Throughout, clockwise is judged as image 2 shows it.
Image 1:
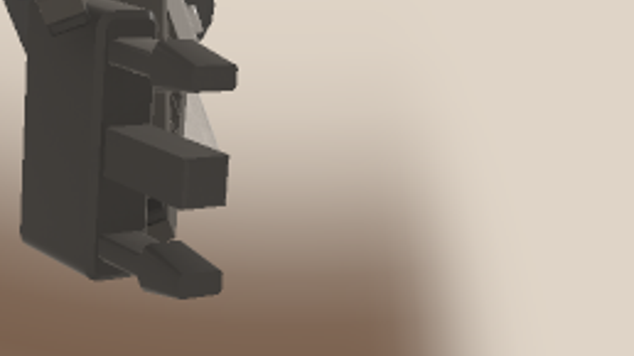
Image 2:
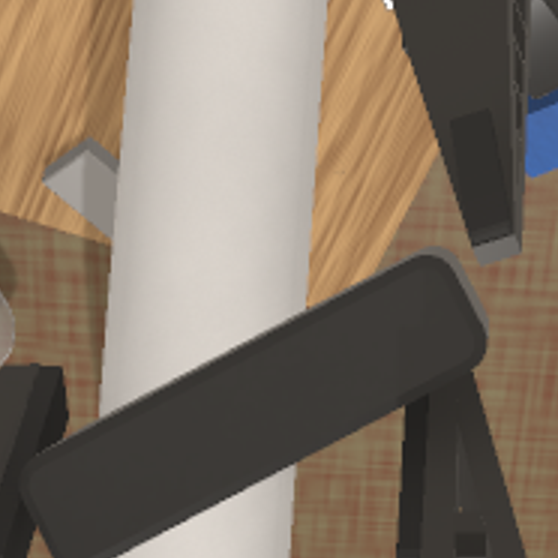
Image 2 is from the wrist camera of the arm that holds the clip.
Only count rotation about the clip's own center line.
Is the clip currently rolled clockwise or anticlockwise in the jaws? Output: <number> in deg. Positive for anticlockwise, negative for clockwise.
27
